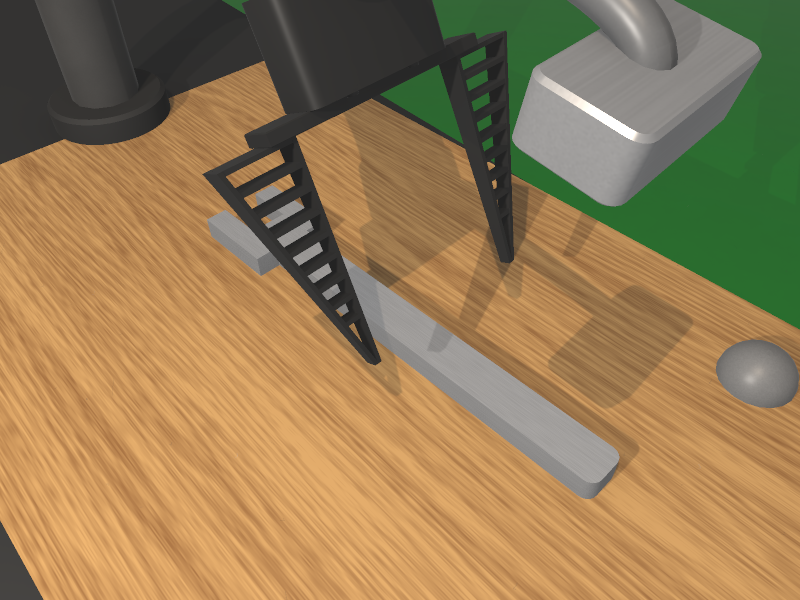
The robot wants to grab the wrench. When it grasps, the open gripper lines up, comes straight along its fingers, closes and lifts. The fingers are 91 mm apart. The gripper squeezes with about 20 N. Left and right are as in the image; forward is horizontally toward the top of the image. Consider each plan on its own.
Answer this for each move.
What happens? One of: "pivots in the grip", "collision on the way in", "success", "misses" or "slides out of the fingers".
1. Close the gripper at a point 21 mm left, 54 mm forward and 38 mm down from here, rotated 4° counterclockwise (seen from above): success
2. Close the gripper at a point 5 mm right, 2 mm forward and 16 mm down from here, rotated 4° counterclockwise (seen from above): misses
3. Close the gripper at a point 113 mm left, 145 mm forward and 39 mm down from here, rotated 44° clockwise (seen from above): slides out of the fingers
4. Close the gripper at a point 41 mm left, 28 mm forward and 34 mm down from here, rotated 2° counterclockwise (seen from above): success
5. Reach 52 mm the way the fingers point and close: collision on the way in
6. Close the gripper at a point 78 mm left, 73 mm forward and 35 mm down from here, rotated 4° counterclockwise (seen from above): pivots in the grip
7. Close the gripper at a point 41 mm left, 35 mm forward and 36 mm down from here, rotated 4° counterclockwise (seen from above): success
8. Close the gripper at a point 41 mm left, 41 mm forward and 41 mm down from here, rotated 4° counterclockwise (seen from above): success
